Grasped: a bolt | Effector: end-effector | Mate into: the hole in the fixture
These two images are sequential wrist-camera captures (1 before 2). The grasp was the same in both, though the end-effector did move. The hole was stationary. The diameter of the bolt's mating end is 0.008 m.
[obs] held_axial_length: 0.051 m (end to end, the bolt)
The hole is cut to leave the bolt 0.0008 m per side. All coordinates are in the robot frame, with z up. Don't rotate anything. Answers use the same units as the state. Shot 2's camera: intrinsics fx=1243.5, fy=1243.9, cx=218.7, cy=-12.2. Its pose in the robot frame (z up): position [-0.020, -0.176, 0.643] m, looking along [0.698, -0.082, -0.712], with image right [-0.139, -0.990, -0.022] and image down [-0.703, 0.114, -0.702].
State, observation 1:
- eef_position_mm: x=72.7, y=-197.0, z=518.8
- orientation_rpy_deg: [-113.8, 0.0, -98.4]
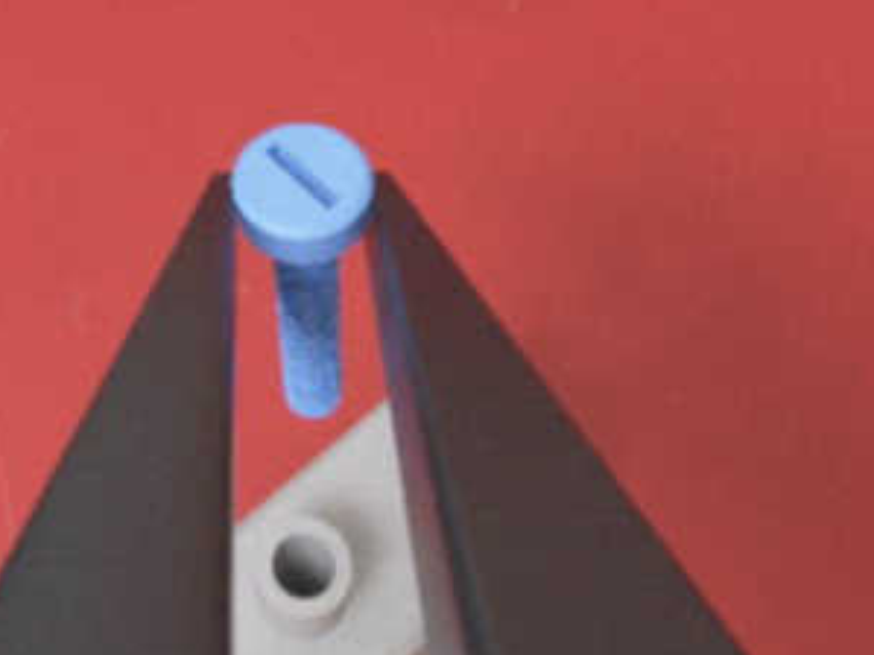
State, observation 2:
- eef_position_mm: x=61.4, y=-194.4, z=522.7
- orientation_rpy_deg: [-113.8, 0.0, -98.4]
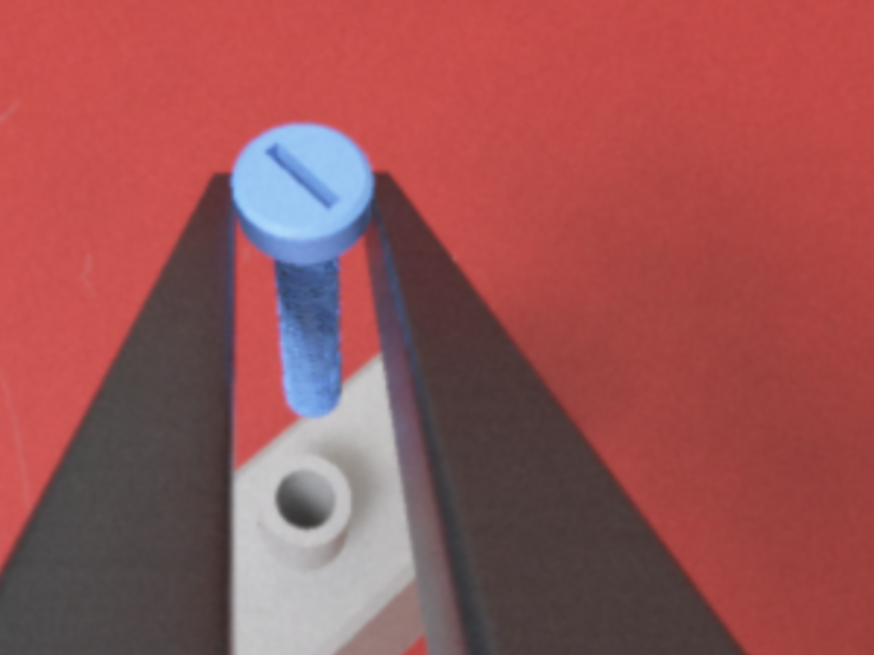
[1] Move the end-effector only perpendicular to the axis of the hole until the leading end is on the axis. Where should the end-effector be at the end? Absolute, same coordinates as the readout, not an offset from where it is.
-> x=61.1, y=-194.2, z=522.7
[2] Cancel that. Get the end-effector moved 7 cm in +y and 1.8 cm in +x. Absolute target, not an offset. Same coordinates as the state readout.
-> x=79.4, y=-124.4, z=522.7
